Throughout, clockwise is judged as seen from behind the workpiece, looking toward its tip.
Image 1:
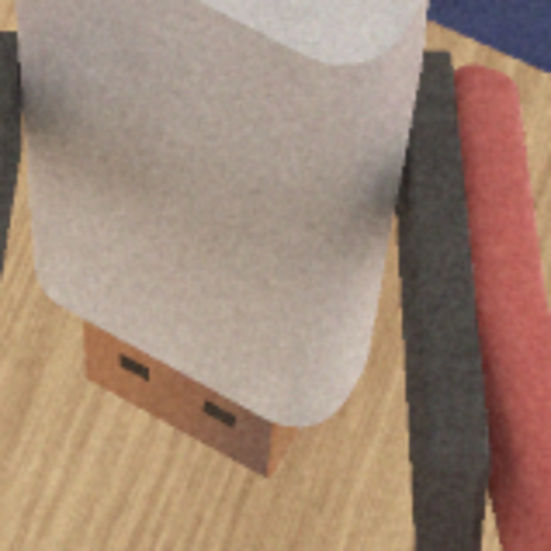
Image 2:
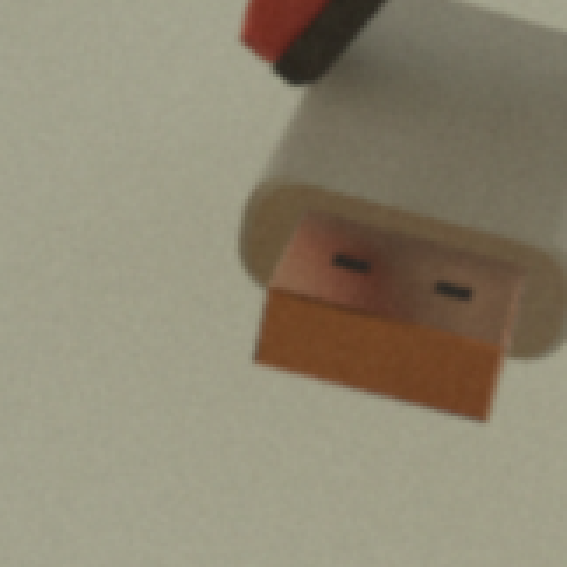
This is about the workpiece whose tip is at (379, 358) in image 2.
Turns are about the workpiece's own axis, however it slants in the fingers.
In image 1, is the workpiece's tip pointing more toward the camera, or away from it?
Away
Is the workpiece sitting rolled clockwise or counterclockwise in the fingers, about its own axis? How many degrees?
Clockwise, 28 degrees
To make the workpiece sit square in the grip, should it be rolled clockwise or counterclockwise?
Counterclockwise
